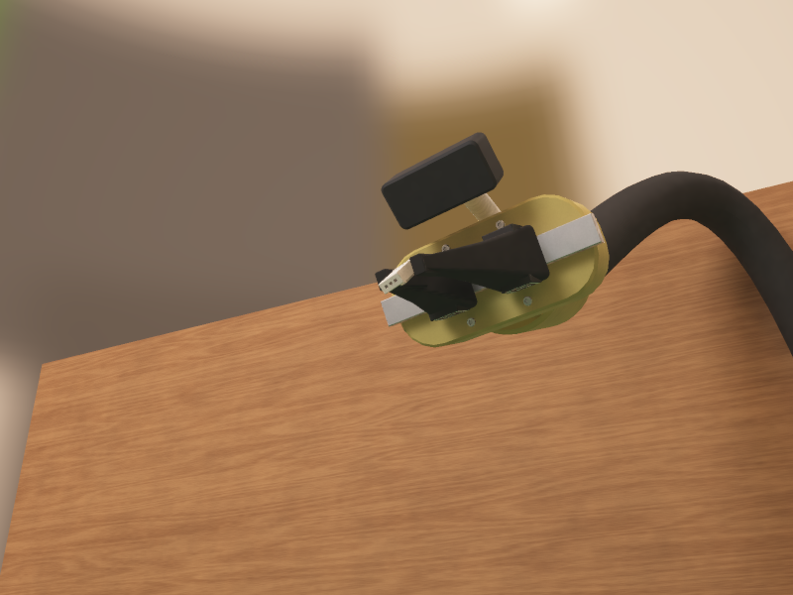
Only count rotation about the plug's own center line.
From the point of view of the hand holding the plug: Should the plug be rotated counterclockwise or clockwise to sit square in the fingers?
counterclockwise
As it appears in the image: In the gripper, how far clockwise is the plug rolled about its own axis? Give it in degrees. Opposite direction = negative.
-9
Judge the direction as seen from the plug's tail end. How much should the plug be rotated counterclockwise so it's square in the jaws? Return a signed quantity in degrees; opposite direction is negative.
9
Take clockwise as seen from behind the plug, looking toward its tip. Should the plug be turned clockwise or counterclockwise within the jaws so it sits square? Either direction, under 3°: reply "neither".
counterclockwise
